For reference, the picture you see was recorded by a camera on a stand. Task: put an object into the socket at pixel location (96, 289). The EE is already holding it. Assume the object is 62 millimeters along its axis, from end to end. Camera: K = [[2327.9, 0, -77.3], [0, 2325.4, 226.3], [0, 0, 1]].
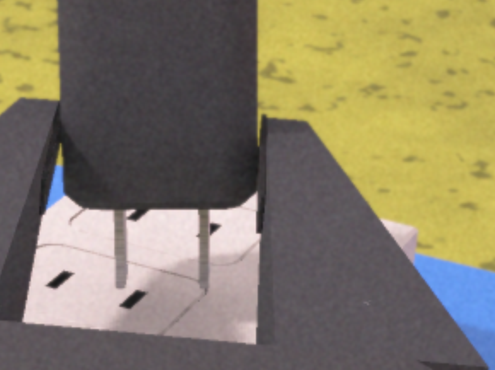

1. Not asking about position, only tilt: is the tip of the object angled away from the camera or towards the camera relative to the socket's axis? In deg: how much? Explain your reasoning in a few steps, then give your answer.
Tip at [163, 282]
30 mm back along its center line: [159, 95]
If it were straight, that would be at [178, 101]
The difference has a component of 6.0 px away from the camera
At about 2.45 px/mm, that's 6.0 / 2.45 = 2.4 mm
Its tail end leans asin(2.4 / 30) = 5° that way, so its tip points towards the camera
So: 5 degrees towards
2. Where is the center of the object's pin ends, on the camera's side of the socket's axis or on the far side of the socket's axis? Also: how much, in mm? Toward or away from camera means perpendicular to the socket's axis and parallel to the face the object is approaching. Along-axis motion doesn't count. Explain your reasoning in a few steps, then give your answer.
Tip at [163, 282], socket at [96, 289]
Gap along the axis ≈ 4.2 mm
Pushed straight in, it lands at [161, 307]
Its miss has a component of 12.3 px towards the camera
Scale that way ≈ 2.85 px/mm
Offset = 12.3 / 2.85 = 4.3 mm
So: 4.3 mm to the camera's side
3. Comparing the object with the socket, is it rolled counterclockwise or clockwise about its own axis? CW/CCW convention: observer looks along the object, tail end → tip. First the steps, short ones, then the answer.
Across its tip, its midline runs from [116, 282] to [209, 282]
Matched to the socket, that would run from [121, 276] to [206, 288]
So it's rolled about 21° counterclockwise
So: Counterclockwise
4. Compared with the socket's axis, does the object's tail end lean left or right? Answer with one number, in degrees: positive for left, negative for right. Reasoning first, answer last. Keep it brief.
Tip at [163, 282]
30 mm back along its center line: [159, 95]
If it were straight, that would be at [178, 101]
The difference has a component of 19.1 px left
At about 6.76 px/mm, that's 19.1 / 6.76 = 2.8 mm
Its tail end leans asin(2.8 / 30) = 5° that way, so its tip points right
So: 5
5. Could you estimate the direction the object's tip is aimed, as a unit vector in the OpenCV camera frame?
[0.05, 0.94, 0.34]
